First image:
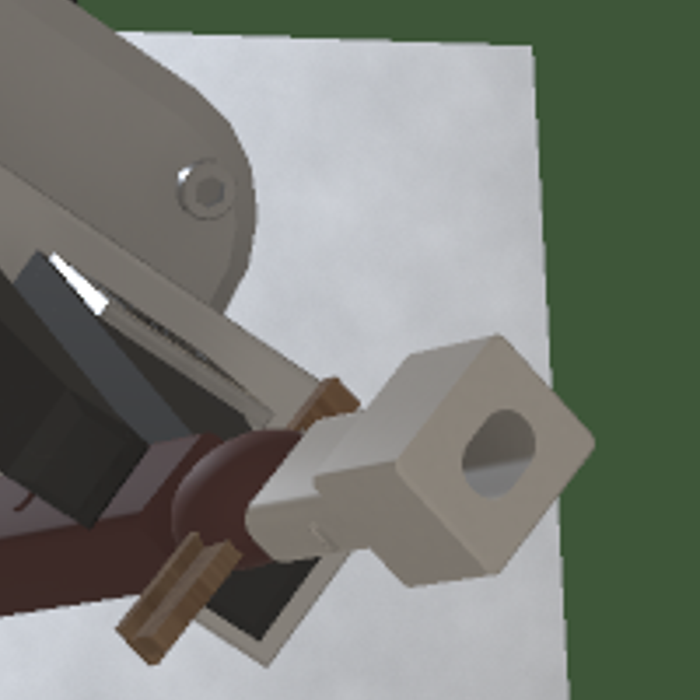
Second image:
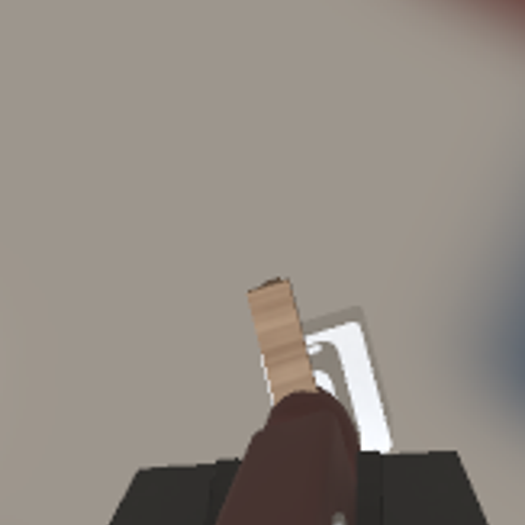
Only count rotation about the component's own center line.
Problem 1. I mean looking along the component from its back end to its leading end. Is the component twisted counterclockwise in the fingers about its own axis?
yes
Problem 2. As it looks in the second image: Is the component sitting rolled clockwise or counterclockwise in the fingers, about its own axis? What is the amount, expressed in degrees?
counterclockwise, 13°
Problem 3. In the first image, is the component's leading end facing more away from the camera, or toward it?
toward
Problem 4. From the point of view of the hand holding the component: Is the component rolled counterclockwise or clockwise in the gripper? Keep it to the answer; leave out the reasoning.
counterclockwise
